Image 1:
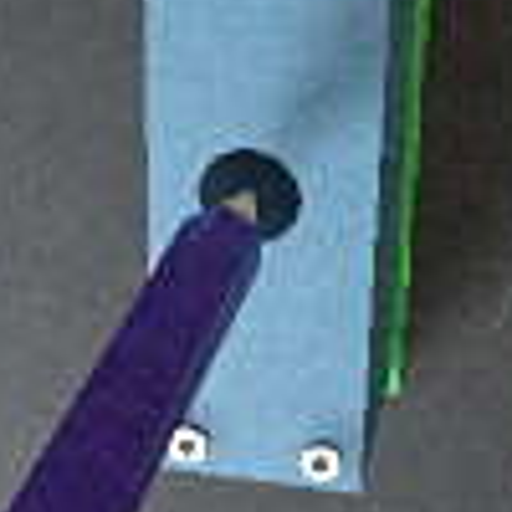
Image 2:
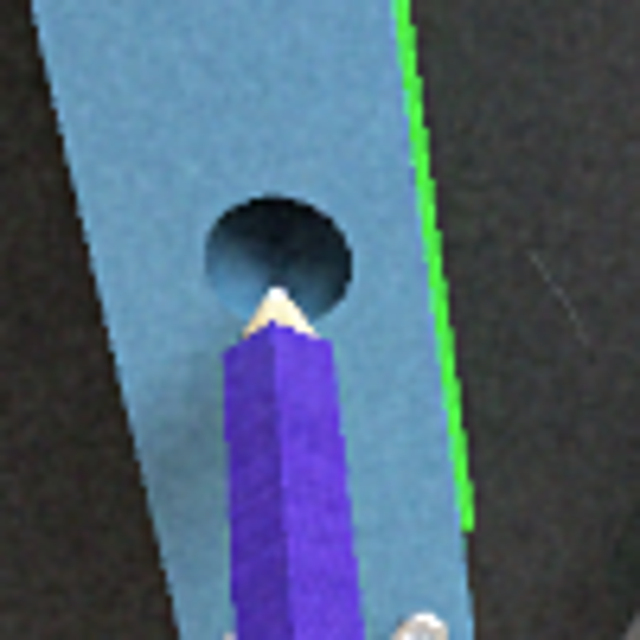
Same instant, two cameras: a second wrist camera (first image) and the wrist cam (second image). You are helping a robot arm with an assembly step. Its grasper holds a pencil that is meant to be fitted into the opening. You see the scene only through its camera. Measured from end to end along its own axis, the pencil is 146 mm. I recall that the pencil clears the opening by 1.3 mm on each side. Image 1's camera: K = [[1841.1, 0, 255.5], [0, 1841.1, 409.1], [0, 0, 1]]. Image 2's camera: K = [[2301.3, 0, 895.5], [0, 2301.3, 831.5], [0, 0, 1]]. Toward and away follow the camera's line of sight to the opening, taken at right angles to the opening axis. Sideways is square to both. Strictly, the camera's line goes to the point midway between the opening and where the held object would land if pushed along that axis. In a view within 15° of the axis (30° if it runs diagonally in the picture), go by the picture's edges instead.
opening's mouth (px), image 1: (249, 197)
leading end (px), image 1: (249, 195)
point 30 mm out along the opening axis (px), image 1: (196, 313)
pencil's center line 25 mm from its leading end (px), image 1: (200, 283)
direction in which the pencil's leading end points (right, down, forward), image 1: [0.23, -0.51, 0.83]
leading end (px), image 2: (275, 292)
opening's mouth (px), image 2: (278, 263)
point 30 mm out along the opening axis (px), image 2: (280, 430)
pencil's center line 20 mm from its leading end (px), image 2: (284, 408)
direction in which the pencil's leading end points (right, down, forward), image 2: [-0.23, -0.68, 0.70]
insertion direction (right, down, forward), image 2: [-0.20, -0.65, 0.73]
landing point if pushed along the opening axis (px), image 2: (275, 279)
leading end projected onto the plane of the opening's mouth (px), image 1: (253, 186)
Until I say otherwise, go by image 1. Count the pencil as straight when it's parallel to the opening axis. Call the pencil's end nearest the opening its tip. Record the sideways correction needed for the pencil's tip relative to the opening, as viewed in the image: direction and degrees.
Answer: Left, 2°
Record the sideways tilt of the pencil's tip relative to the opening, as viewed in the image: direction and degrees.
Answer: Right, 2°
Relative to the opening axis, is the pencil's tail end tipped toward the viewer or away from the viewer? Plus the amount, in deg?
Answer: 2 degrees toward
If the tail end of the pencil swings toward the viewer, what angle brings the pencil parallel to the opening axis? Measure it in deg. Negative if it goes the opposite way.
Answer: -2
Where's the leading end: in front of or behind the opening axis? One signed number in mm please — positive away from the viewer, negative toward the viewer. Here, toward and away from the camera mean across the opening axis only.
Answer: -2
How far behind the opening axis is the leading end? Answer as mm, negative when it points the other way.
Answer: -2
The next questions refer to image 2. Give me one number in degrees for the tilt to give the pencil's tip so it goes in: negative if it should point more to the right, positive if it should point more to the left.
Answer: -2°
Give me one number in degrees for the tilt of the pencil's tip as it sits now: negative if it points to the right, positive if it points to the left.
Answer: +2°
